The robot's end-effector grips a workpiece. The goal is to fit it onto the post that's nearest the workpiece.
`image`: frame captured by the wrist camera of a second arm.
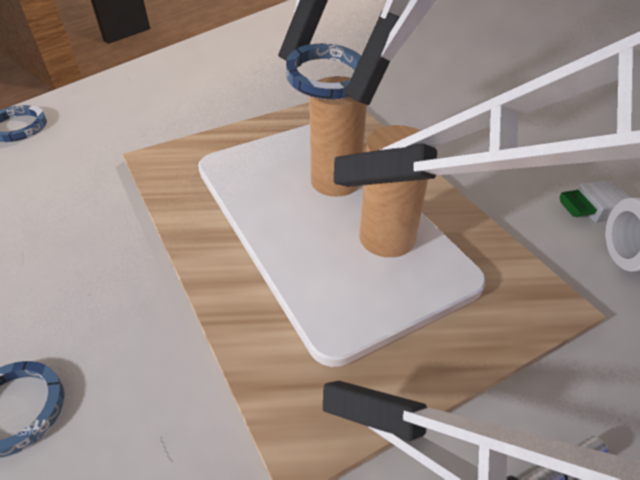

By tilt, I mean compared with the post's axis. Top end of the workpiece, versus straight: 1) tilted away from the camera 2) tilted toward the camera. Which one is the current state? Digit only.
2
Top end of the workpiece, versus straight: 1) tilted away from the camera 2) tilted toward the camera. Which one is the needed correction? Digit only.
1
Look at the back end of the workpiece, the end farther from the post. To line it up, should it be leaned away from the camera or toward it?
Away
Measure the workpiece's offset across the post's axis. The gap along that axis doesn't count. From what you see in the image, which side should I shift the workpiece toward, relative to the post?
The right
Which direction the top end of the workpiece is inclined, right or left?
It is inclined to the right.
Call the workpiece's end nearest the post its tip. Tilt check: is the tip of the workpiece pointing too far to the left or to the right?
left
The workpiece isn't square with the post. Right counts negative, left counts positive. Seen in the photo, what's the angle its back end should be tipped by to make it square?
4°
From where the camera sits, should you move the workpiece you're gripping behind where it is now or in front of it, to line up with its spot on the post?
Behind
